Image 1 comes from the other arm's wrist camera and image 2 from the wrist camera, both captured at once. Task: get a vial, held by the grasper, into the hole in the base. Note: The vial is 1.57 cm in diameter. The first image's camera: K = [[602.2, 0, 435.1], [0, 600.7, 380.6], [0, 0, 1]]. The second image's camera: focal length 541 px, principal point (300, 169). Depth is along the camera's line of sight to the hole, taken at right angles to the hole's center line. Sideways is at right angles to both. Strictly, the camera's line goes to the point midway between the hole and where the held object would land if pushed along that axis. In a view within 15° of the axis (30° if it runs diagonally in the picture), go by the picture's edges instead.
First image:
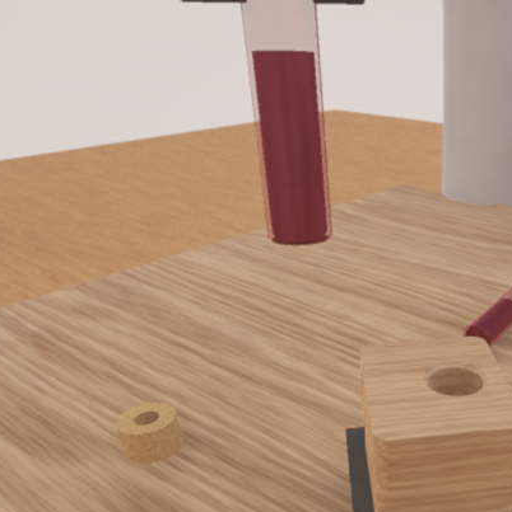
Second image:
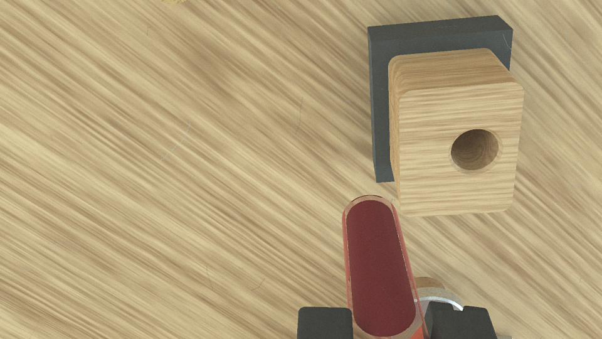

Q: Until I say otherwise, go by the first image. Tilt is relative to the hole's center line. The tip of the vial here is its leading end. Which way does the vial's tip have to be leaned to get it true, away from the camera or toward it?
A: Away
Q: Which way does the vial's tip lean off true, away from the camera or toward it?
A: Toward
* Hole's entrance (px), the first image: (455, 378)
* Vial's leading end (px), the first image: (300, 238)
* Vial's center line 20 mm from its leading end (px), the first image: (292, 152)
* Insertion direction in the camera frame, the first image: [-0.01, 0.85, 0.53]
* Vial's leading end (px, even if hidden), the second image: (369, 217)
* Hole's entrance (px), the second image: (475, 151)
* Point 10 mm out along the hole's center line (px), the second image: (482, 165)
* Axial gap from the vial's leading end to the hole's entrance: 41.9 mm
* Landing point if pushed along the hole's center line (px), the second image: (360, 148)
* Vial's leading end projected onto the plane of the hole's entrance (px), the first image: (316, 382)
